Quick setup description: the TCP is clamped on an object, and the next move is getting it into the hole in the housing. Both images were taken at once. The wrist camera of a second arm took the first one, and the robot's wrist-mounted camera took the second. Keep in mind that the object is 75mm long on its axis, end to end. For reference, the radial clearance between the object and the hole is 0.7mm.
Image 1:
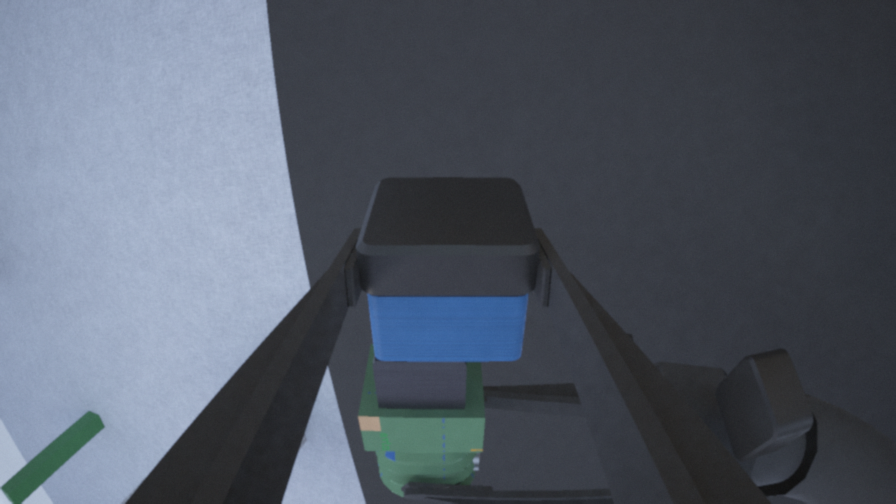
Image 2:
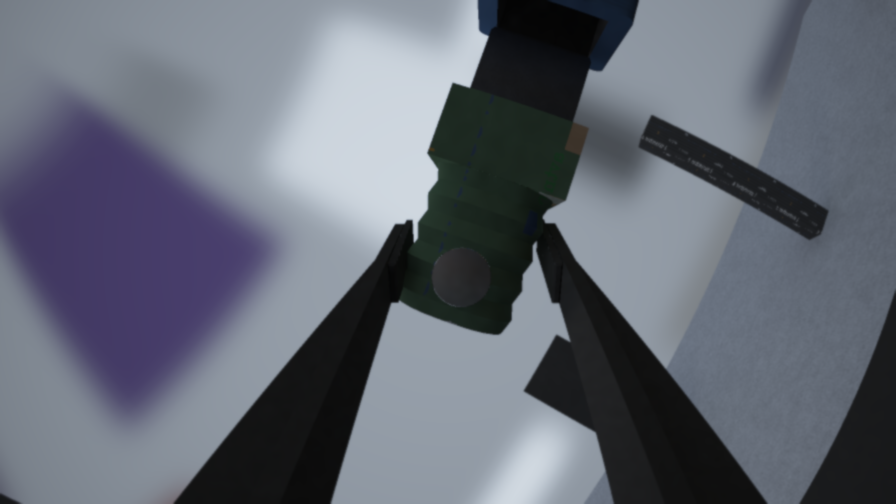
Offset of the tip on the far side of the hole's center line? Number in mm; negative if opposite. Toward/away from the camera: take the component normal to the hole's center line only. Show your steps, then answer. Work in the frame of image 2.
Image 2: tip at [537, 58], hole at [547, 25]
Image 1: tip at [421, 332], hole at [447, 314]
Let g be the gap along the axis, d the offset away from image 2's camera, and s the offset to the right in image 2
s ≈ 0.4 mm
In image 2 it looks 10.0 mm out along the axis: 0.9 g + 0.44 d = 10.0
In image 1 it looks -8.2 mm across the axis (right is positive): -1.0 d - 0.02 s = -8.2
Solving: g = 7.1 mm, d = 8.2 mm
=> 8.2

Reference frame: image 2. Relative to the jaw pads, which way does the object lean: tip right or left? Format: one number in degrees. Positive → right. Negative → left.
19

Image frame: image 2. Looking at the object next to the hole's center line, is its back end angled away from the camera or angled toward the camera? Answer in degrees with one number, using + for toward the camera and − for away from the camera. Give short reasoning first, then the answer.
If it were straight, the object would be seen about 68° from end-on
It's seen about 68° from end-on
Its back end leans 68 - 68 = 0°
=> 0

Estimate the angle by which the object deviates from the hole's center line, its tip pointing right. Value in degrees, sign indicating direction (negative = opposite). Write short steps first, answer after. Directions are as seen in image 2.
Tip at [537, 58]
50 mm back along its center line: [481, 224]
If it were straight, that would be at [482, 224]
The difference has a component of 0.5 px left
At about 3.69 px/mm, that's 0.5 / 3.69 = 0.1 mm
Its back end leans asin(0.1 / 50) = 0° that way
=> 0

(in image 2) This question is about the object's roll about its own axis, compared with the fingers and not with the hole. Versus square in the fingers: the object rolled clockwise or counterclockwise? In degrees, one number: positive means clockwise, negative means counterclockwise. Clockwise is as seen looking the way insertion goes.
-1

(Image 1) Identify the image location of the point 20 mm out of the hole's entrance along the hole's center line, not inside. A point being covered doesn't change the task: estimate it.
[447, 363]

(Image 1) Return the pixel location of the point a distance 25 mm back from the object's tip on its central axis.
[423, 387]

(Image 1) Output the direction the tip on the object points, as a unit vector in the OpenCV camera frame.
[0.00, -0.86, -0.52]

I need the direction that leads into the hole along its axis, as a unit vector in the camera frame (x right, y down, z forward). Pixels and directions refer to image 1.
[0.00, -0.85, -0.52]

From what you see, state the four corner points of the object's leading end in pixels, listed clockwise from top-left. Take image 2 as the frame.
[495, 26], [589, 57], [573, 87], [494, 60]

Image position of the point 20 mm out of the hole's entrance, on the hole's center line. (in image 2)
[526, 89]

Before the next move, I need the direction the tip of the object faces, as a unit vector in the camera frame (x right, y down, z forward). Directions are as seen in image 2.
[0.33, -0.94, -0.05]

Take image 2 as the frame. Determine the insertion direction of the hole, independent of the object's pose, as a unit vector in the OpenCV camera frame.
[0.32, -0.95, -0.05]

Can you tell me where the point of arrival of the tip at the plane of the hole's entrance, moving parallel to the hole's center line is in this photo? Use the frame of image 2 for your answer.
[544, 37]

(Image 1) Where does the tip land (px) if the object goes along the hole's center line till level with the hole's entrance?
[420, 314]
